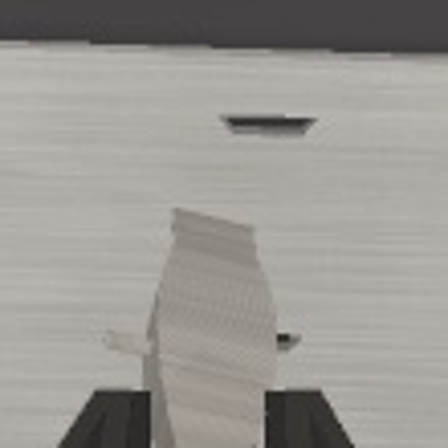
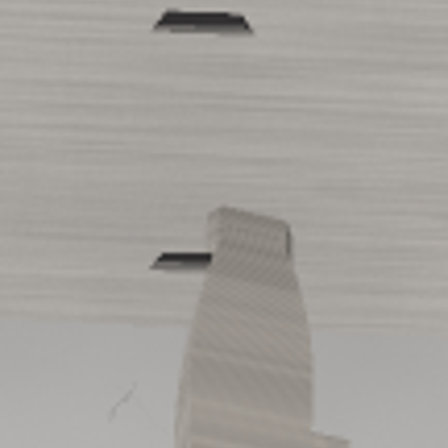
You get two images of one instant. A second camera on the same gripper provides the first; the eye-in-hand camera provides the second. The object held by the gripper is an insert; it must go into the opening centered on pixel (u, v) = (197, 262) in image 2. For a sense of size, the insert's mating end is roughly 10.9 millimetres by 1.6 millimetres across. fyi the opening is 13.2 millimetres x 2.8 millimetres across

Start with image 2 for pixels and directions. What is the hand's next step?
Tilt the insert's rear end 6° nearer to the camera, pivoting on its tip. Turn it 13° anticlockwise, as seen from its rear end. Move the insert 6 mm to the left and 11 mm further from the camera. Then slide it straight in.
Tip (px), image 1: (212, 222)
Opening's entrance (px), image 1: (267, 126)
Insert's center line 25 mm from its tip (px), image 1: (210, 303)
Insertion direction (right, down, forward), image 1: [-0.01, -0.45, 0.89]
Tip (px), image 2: (251, 217)
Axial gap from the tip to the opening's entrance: 7 mm
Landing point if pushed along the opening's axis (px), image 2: (252, 191)
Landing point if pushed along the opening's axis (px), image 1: (212, 196)

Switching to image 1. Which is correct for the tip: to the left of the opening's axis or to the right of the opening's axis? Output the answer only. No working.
Left

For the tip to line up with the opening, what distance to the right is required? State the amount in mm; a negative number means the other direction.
7

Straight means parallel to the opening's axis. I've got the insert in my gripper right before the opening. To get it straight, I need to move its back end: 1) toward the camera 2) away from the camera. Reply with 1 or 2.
2

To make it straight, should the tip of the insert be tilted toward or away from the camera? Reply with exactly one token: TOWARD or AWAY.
TOWARD
